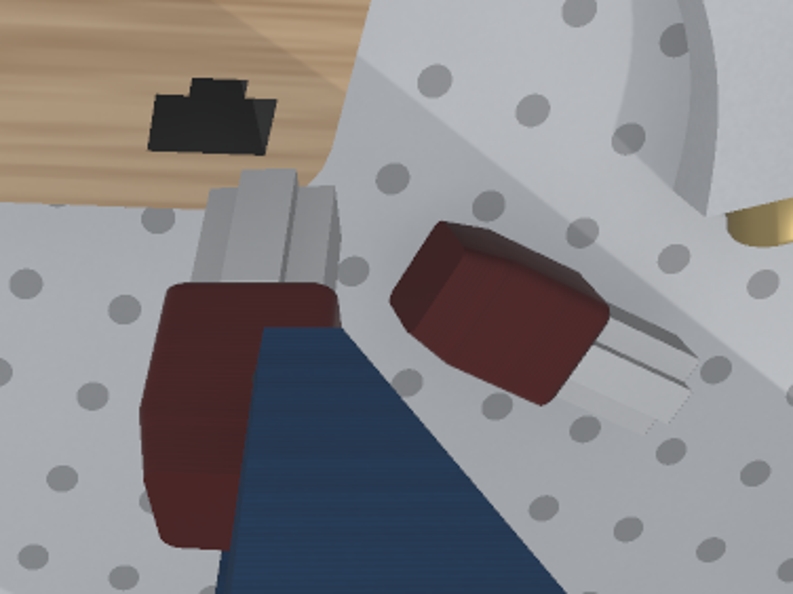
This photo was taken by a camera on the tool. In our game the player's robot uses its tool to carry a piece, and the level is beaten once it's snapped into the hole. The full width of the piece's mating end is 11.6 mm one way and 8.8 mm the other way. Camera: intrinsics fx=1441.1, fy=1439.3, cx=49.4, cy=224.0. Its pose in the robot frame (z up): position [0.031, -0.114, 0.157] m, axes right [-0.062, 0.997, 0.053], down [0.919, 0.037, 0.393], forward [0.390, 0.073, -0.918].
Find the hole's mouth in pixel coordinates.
(211,125)
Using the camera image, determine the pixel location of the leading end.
(276,211)
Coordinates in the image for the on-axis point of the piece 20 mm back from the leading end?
(250,370)
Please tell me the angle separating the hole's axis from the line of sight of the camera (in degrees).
39
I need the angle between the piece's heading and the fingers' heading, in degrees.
15
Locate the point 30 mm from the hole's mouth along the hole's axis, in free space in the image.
(251,342)
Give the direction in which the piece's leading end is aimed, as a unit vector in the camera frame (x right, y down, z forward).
[0.22, -0.68, 0.70]
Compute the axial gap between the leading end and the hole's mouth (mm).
12.7
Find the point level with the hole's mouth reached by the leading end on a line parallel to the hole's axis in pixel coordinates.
(257,127)
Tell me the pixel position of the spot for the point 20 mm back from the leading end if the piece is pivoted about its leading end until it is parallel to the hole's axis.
(311,368)
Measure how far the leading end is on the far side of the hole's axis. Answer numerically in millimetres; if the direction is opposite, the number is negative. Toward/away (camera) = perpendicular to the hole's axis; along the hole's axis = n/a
+1.5
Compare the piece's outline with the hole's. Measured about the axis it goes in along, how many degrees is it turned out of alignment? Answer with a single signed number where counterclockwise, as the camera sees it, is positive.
+17 degrees
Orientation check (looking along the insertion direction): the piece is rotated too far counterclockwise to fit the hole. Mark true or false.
True
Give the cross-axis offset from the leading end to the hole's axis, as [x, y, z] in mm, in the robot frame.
[0.0, -4.7, 0.0]
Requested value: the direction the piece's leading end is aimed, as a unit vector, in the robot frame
[-0.37, 0.24, -0.90]
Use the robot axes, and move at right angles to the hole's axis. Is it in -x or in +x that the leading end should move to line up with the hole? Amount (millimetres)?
0.0 mm
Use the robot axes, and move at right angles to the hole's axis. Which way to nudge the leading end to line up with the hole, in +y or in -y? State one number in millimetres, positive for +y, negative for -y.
-4.7
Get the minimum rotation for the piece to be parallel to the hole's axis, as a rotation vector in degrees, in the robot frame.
[-13, -3, 5]
